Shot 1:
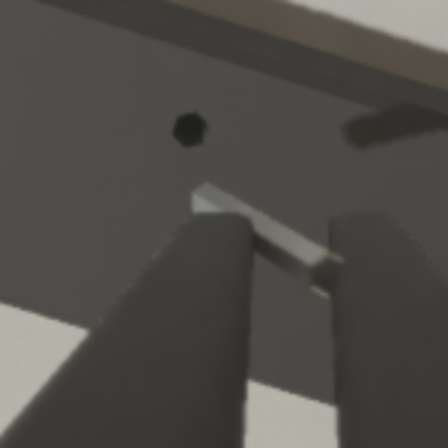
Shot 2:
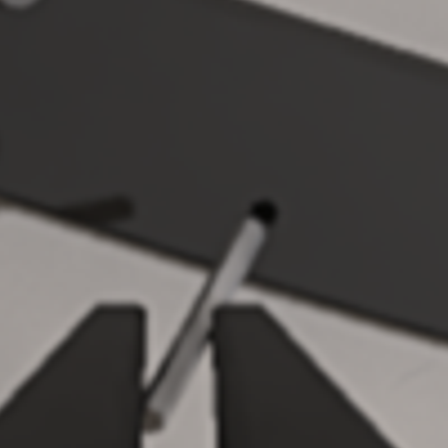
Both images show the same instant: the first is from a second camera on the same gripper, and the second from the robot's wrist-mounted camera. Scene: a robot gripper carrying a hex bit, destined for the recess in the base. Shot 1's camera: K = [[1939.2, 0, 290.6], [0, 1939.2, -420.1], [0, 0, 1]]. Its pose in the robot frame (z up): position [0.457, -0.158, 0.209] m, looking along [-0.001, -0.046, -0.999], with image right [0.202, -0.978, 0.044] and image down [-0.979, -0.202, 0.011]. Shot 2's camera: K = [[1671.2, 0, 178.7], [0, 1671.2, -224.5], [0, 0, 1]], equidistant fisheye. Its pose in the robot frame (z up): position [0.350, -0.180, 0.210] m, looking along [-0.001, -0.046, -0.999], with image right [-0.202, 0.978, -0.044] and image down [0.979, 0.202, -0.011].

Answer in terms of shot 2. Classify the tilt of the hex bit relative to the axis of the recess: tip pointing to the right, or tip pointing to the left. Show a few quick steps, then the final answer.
Tip at (249, 230)
30 mm back along its center line: (181, 360)
If it were straight, that would be at (248, 311)
The difference has a component of 67.5 px to the left
At about 10.53 px/mm, that's 67.5 / 10.53 = 6.4 mm
Its rear end leans asin(6.4 / 30) = 12° that way, so its tip points to the right
=> Right
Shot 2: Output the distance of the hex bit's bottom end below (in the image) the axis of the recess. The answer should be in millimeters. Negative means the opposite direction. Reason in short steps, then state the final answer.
Tip at (249, 230), recess at (263, 213)
Gap along the axis ≈ 15.6 mm
Pushed straight in, it lands at (250, 197)
Its miss has a component of 15.8 px toward the top of the picture
Scale that way ≈ 7.93 px/mm
Offset = 15.8 / 7.93 = 2.0 mm
=> -2.0
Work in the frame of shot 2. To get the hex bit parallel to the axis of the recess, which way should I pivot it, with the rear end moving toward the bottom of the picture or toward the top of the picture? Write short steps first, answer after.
Tip at (249, 230)
30 mm back along its center line: (181, 360)
If it were straight, that would be at (248, 311)
The difference has a component of 53.3 px toward the bottom of the picture
At about 9.79 px/mm, that's 53.3 / 9.79 = 5.4 mm
Its rear end leans asin(5.4 / 30) = 10° that way, so its tip points toward the top of the picture
=> Up
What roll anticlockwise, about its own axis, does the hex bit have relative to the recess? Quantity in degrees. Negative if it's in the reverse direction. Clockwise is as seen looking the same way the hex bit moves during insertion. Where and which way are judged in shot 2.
+18
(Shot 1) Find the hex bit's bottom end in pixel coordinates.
(207, 199)
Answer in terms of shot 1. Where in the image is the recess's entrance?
(190, 130)
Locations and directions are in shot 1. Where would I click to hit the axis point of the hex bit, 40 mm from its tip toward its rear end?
(322, 271)
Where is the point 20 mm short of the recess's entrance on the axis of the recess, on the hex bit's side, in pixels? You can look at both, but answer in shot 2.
(264, 258)
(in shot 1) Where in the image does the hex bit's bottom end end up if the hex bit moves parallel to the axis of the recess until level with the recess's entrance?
(206, 149)
